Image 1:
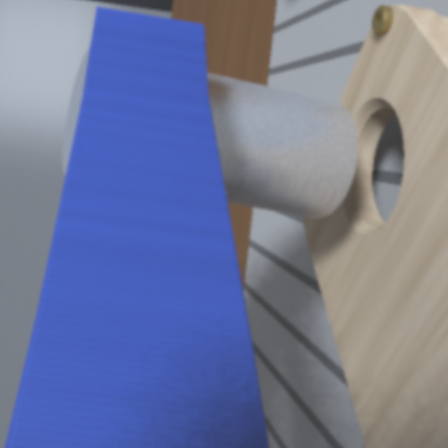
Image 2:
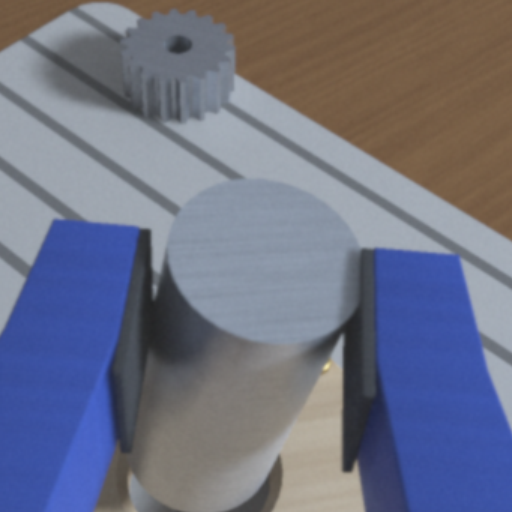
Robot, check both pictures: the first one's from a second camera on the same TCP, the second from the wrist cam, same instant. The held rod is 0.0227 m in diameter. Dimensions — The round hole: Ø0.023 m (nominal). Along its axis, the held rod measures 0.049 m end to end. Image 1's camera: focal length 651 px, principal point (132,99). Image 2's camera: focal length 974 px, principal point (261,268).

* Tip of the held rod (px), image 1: (322,159)
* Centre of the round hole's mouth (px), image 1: (369,165)
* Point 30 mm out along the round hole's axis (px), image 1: (218,146)
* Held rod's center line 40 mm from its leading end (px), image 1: (124,119)
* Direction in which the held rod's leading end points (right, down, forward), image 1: [0.95, 0.20, 0.24]
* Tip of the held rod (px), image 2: (199,442)
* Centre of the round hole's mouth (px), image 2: (199,471)
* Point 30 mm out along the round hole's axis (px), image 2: (199,368)
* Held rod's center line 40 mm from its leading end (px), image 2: (252,298)
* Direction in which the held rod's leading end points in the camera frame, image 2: [-0.21, 0.57, 0.79]
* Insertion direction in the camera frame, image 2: [-0.05, 0.62, 0.78]
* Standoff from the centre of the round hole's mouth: 9.5 mm
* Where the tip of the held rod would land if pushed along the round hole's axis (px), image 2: (199,471)
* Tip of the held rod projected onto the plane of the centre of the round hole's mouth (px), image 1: (369,165)

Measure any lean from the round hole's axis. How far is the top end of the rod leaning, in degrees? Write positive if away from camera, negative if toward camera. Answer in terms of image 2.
-3°

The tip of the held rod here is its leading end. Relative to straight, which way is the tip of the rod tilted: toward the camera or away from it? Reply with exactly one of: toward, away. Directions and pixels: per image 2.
away

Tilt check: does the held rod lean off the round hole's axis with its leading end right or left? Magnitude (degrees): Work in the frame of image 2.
Left, 9°

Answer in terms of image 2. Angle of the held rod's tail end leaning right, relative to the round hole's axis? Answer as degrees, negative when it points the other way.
9

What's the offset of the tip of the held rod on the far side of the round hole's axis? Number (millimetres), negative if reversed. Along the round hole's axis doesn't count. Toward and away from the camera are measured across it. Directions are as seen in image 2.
0.0
